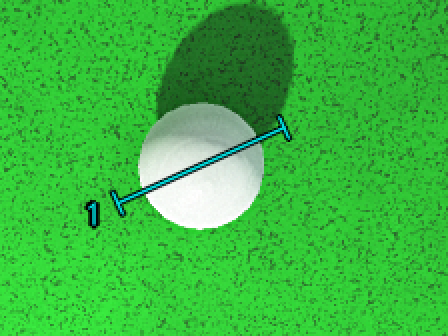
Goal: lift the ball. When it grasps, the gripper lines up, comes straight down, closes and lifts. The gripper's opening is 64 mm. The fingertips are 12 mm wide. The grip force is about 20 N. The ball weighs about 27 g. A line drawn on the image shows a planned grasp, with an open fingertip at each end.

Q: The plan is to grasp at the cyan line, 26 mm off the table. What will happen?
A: It's held firmly, and lifts cleanly.
